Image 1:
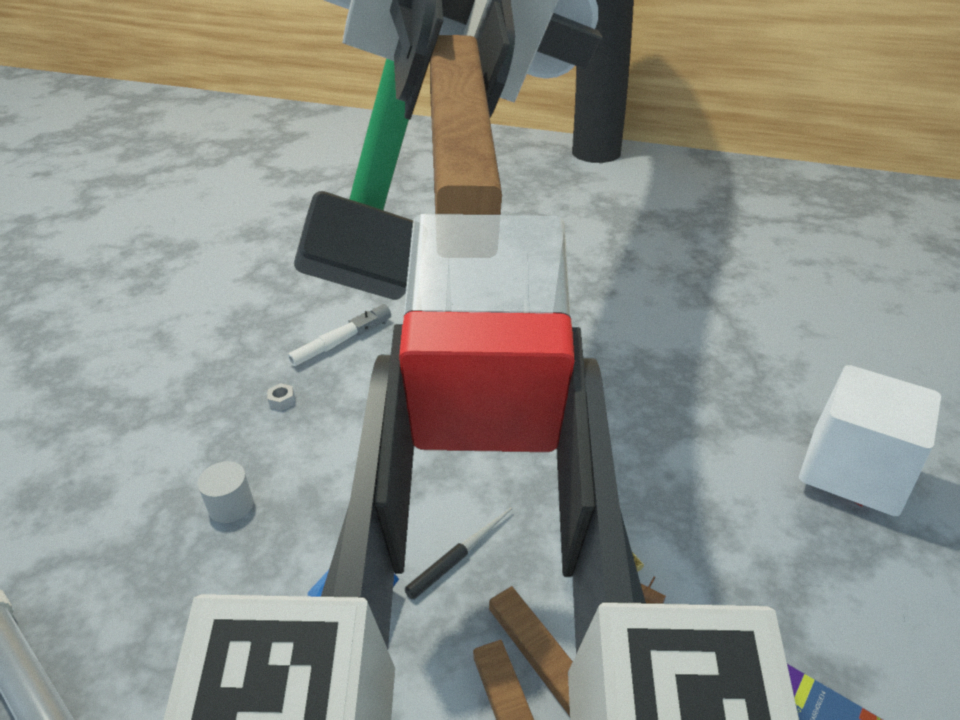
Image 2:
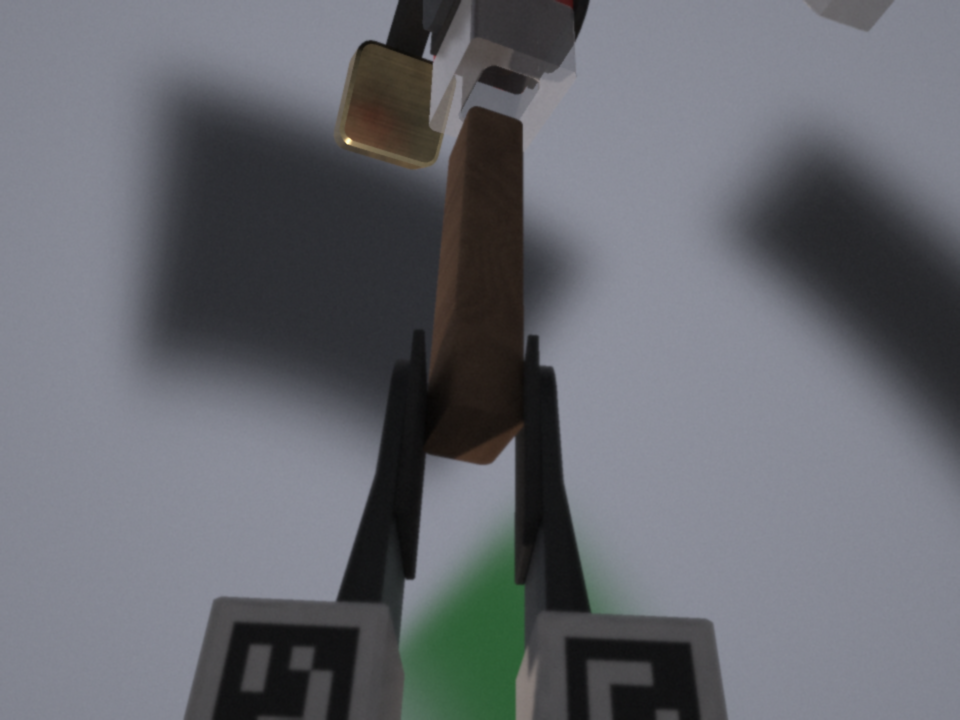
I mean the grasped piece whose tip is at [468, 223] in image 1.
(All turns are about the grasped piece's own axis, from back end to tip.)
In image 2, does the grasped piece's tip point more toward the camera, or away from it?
Away
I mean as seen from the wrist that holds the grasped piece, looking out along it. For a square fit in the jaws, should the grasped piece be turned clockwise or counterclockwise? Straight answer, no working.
Counterclockwise
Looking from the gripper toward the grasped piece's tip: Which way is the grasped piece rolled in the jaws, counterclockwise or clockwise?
Clockwise
